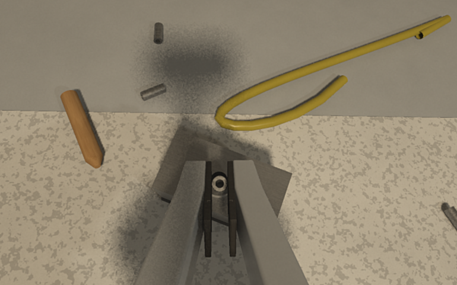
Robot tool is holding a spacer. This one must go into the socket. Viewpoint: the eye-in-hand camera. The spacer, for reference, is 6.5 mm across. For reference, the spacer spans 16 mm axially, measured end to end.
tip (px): (219, 186)
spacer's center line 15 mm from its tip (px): (219, 183)
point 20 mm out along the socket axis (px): (219, 171)
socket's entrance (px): (219, 179)
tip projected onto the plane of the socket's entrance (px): (219, 188)
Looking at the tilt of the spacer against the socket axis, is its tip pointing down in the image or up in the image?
up
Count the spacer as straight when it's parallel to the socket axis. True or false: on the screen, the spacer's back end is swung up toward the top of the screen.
False
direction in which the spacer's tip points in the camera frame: [-0.02, 0.20, 0.98]
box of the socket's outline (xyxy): [210, 171, 227, 188]
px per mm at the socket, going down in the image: 2.1
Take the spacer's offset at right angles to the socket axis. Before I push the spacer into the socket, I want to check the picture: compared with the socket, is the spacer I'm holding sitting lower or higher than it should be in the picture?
lower
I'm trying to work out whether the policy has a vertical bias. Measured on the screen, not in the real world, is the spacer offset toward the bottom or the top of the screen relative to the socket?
Bottom
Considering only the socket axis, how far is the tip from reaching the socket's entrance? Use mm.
Can't tell exactly when looking along the axis: roughly 0 to 13 mm. A side view would settle it.
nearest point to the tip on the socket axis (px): (219, 176)
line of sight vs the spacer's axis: 3.4°
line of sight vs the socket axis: 10.1°
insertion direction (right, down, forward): [-0.03, 0.30, 0.95]
